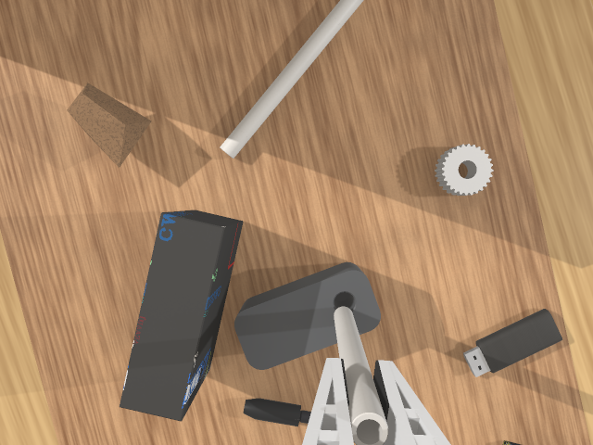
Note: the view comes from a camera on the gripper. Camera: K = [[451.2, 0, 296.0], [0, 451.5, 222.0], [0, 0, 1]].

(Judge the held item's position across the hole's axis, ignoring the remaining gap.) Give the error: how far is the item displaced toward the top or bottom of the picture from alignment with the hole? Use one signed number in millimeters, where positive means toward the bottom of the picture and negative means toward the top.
+6.3 mm

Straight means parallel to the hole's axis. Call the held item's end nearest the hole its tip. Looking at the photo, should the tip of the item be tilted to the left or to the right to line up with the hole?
To the left.

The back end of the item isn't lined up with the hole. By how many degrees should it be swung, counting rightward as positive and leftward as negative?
+2.1°

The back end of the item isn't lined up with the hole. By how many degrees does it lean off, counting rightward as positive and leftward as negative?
-2.1°
